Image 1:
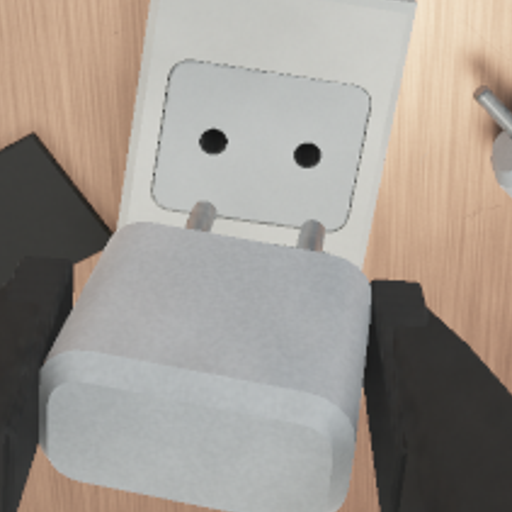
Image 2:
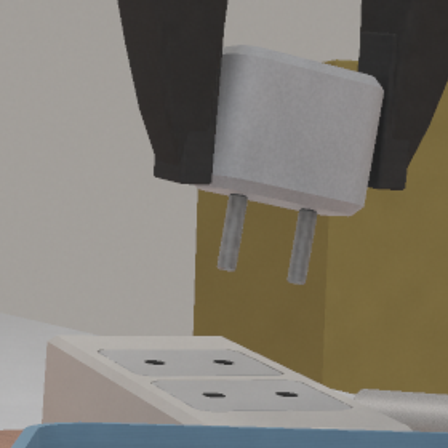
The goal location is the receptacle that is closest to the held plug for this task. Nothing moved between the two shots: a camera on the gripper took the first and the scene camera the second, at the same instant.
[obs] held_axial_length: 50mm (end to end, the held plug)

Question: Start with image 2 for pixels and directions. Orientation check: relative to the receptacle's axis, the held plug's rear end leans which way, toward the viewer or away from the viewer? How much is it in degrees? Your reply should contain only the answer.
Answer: Away, 11°

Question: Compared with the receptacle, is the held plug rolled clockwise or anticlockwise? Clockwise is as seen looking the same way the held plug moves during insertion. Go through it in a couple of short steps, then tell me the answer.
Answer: Across its tip, its midline runs from [218, 268] to [303, 285]
Matched to the receptacle, that would run from [216, 268] to [304, 285]
So it's rolled about 3° anticlockwise
=> Anticlockwise

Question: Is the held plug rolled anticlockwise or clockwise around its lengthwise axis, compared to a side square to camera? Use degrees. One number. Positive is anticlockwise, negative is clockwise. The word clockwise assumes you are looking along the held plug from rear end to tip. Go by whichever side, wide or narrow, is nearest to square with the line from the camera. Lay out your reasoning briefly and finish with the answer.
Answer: Across its tip, its midline runs from [218, 268] to [303, 285]
Square to the camera, that would run from [212, 268] to [310, 285]
So it's rolled about 30° anticlockwise
=> 30

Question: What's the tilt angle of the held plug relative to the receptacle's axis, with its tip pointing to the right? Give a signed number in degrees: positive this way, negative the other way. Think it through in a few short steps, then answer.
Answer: Tip at [261, 277]
30 mm back along its center line: [283, 148]
If it were straight, that would be at [273, 146]
The difference has a component of 10.1 px to the right
At about 4.36 px/mm, that's 10.1 / 4.36 = 2.3 mm
Its rear end leans asin(2.3 / 30) = 4° that way, so its tip points to the left
=> -4

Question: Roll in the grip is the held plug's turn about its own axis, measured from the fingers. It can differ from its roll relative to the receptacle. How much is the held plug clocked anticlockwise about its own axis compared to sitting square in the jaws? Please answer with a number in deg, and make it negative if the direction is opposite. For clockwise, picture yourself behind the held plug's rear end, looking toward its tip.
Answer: -1
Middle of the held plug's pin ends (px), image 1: [259, 219]
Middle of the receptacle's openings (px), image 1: [260, 148]
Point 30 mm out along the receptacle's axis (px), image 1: [258, 224]
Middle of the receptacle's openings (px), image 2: [250, 394]
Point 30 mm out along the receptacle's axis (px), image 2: [262, 268]
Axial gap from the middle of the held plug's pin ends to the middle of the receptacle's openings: 28.0 mm
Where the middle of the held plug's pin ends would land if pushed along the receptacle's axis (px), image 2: [250, 394]
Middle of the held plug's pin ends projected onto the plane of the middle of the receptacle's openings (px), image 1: [260, 149]
